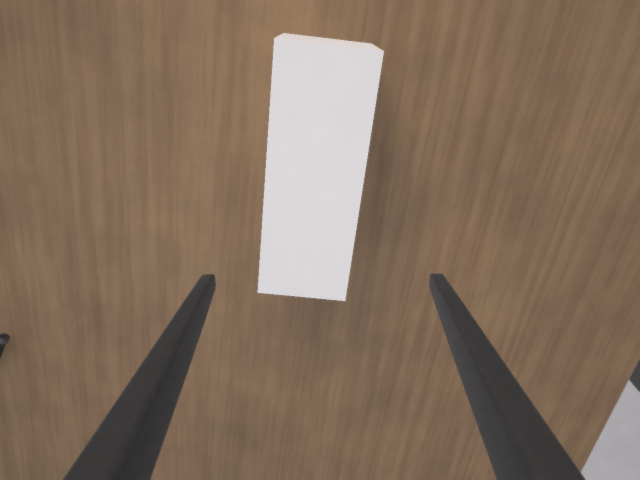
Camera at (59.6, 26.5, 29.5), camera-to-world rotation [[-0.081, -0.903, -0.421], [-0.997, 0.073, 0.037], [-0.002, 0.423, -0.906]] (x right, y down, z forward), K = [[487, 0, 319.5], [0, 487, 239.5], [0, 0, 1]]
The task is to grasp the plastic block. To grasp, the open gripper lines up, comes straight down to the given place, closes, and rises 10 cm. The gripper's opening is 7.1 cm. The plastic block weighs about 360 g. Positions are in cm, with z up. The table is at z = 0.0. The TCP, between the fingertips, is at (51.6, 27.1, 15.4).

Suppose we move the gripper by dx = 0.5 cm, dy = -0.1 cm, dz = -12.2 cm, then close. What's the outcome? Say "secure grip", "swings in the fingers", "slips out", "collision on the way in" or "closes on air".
secure grip

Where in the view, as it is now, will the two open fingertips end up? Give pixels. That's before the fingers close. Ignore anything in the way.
(258, 162) and (386, 162)

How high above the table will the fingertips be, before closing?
3.2 cm

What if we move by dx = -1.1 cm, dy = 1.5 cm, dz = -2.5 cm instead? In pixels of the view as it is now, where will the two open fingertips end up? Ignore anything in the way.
(195, 275) and (377, 275)

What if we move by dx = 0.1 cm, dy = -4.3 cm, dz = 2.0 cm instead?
(346, 301) and (590, 300)
